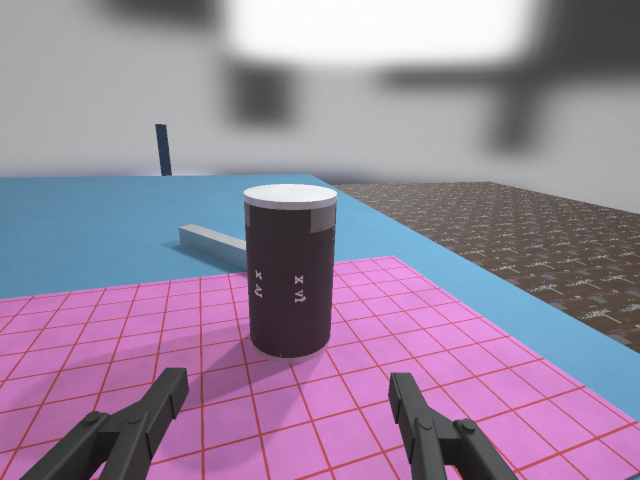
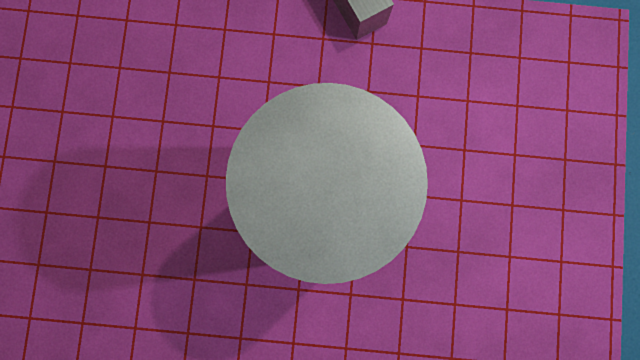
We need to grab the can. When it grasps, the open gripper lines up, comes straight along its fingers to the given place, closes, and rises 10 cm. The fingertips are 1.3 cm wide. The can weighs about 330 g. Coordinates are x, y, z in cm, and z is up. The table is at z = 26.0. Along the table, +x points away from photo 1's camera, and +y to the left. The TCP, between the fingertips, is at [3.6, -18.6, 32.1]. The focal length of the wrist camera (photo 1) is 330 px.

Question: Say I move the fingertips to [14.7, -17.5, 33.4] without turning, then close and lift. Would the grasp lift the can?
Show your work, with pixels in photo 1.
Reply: Open fingertips: [228, 256] and [347, 259]
Their height above the table: 7.4 cm
Way in: clear.
The fingers overlap it by 2.6 cm from their tips.
Width at the pads: 6.4 cm
Once gripped, the pads press on it about 15° from head-on.
Weight: about 330 g
Center of mass: [290, 269]
The pads can hold that.
Answer: Yes.
